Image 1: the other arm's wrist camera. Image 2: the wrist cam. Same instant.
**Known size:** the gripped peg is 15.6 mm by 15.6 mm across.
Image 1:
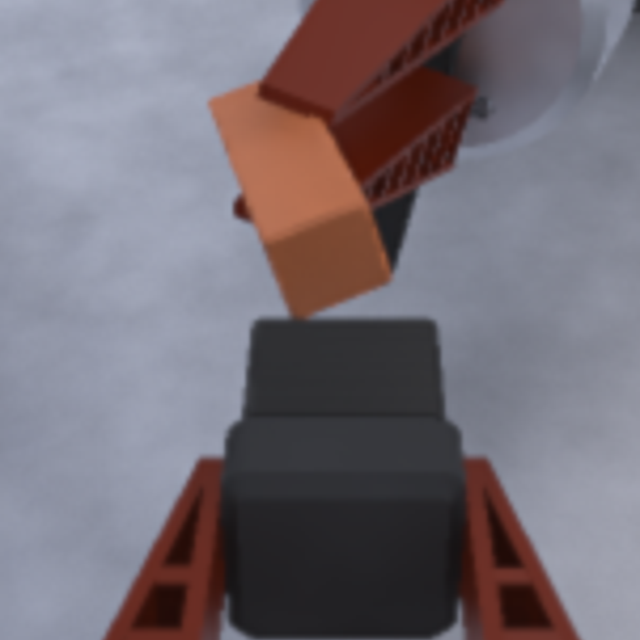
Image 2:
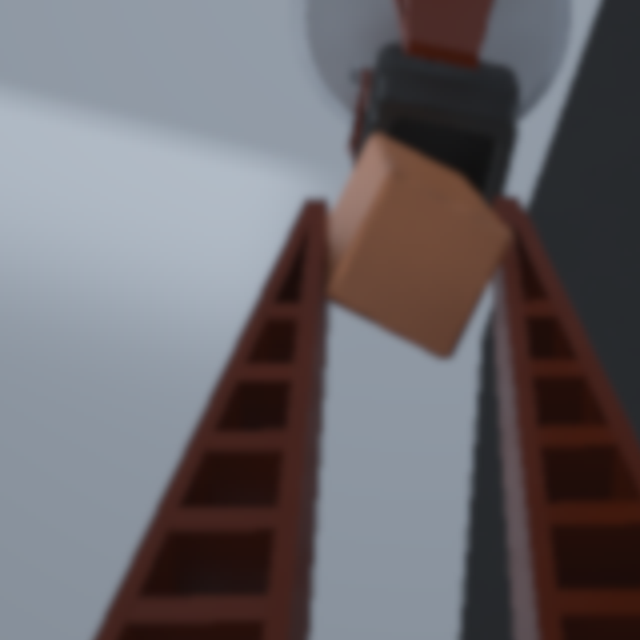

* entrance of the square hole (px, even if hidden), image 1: (344,386)
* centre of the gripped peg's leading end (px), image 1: (329,264)
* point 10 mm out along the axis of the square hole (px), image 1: (344,336)
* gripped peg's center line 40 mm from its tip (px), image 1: (270,134)
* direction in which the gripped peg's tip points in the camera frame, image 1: [0.27, 0.44, -0.85]
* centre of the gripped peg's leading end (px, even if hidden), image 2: (395,204)
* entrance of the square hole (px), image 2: (434,178)
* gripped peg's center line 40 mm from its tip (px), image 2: (416,256)
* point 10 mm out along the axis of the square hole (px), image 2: (434,203)
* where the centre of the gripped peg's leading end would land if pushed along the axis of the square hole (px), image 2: (400,158)
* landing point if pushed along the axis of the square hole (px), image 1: (327,350)
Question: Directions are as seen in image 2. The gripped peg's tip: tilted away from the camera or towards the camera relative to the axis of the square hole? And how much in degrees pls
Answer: away, 15°
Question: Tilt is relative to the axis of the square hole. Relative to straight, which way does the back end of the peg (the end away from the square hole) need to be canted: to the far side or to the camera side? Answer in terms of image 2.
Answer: Far side
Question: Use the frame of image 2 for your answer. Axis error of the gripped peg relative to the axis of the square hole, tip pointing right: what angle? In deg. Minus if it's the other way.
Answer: -5
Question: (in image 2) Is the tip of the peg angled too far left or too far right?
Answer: Too far left
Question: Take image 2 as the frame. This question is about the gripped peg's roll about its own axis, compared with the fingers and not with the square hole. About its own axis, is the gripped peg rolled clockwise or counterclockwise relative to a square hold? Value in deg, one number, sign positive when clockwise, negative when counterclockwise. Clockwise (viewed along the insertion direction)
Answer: 28
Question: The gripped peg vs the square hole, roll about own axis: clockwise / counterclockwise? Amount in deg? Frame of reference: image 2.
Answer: clockwise, 16°
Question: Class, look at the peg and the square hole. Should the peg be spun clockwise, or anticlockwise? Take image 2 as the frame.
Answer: anticlockwise
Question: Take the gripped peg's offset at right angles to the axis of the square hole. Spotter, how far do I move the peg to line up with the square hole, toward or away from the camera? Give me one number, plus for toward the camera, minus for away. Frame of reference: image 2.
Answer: -3 mm
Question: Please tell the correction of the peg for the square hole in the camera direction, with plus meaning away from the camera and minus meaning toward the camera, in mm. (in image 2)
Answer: +3 mm
